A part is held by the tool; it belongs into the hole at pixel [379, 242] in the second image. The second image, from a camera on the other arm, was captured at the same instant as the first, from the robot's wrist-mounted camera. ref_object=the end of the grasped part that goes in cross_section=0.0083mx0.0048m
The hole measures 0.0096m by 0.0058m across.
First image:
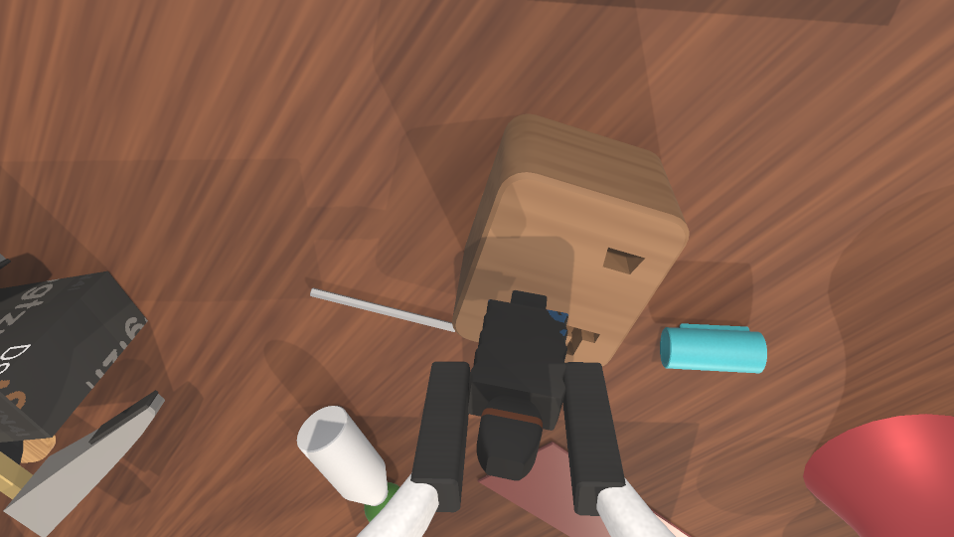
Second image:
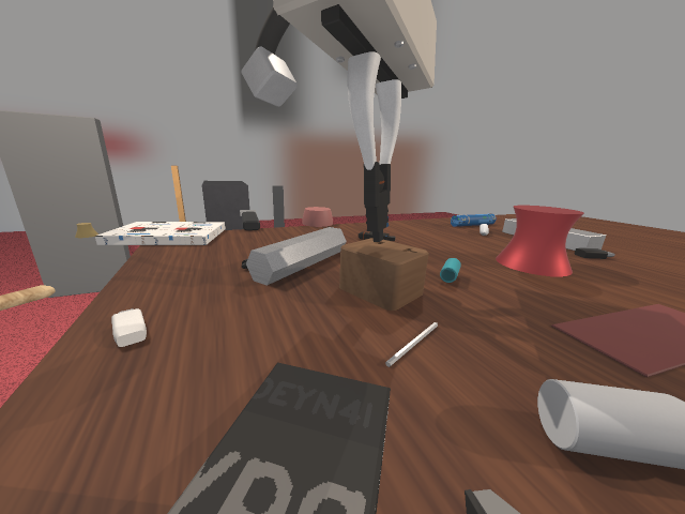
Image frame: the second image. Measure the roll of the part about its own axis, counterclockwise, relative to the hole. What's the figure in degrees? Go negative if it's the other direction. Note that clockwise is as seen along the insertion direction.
10.7
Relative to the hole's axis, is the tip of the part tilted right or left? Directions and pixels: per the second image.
Right
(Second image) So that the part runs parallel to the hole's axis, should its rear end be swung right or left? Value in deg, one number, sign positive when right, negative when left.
6.8
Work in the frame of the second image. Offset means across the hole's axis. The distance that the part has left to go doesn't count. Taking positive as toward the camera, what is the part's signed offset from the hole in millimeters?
+23.1 mm
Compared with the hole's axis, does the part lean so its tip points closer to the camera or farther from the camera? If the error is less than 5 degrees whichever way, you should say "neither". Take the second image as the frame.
neither
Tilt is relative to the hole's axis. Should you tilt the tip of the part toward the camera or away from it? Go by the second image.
toward
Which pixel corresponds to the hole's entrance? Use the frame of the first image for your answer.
[621, 261]
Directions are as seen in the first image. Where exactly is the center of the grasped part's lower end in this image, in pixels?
[528, 299]
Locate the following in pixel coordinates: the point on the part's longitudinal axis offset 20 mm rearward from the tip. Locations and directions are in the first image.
[520, 353]
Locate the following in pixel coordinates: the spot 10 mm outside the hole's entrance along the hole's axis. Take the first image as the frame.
[627, 288]
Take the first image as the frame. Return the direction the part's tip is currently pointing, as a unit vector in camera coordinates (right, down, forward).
[0.16, -0.52, 0.84]
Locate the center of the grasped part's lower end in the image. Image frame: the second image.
[378, 240]
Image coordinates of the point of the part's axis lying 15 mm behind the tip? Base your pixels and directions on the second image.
[377, 220]
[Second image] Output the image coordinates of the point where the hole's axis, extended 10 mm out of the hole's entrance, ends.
[380, 230]
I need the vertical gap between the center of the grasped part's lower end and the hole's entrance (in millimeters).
7.8
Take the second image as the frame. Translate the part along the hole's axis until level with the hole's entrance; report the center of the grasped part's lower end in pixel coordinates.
[377, 250]
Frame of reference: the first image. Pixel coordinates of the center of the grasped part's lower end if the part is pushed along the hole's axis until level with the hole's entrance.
[528, 279]
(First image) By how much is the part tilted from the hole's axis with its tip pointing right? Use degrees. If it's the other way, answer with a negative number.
3.4
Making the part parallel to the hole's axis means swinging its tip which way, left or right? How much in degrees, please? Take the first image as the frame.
3.4 degrees left
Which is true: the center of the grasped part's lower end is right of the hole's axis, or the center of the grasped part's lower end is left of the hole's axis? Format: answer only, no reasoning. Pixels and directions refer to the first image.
Left
